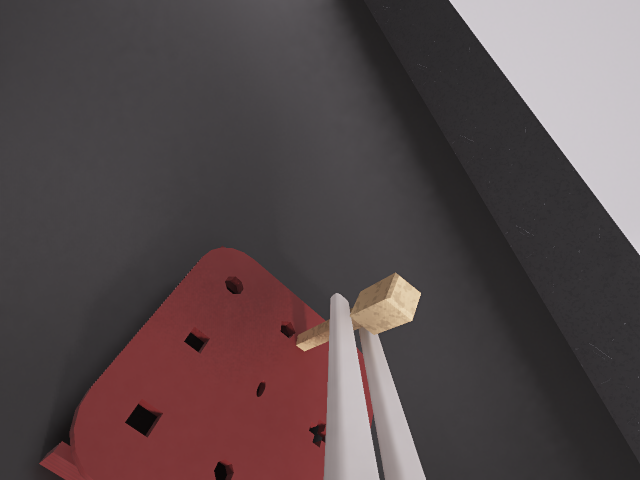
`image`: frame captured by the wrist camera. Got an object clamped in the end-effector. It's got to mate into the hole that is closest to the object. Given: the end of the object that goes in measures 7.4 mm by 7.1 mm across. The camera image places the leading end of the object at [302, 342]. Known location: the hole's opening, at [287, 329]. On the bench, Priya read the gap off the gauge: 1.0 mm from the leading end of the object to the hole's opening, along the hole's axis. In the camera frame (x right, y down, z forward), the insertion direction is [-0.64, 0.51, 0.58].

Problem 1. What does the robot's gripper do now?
Tilt the object's back end 2° toward the top of the picture and 15° to the far side, pivoting on its tip. Move the object 8.3 mm toward the top of the picture and 2.9 mm to the near side. Then guide it straight in.
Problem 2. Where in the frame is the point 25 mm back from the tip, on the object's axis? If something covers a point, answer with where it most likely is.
[332, 328]
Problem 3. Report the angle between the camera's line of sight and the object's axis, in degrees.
30
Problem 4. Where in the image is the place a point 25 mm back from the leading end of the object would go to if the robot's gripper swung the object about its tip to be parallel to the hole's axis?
[341, 319]
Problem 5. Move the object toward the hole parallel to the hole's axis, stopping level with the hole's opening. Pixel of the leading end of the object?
[301, 343]
